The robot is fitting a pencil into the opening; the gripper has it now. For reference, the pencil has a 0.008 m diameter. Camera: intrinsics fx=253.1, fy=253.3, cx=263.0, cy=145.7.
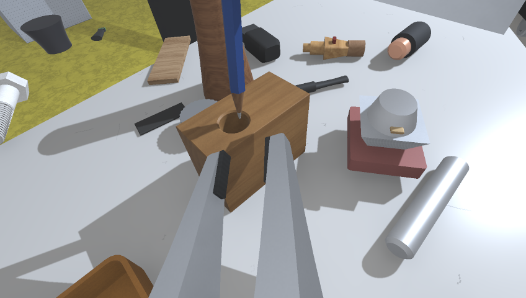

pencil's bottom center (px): (239, 118)
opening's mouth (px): (233, 121)
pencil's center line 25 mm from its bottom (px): (236, 73)
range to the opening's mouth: 13.4 cm
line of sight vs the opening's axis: 47°
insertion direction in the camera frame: [0.07, 0.65, 0.76]

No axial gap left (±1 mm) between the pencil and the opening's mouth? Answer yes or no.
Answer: yes
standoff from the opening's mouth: 0 mm
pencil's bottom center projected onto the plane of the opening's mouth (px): (239, 118)

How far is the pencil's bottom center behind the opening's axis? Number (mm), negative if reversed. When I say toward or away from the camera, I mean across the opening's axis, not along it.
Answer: 1

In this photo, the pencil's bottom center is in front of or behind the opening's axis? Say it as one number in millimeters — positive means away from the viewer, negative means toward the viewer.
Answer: 1

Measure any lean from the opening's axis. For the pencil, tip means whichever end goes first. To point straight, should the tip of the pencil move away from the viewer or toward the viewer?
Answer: away

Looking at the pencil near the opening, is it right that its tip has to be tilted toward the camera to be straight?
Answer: No

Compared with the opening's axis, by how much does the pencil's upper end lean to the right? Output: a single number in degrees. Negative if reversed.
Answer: 6
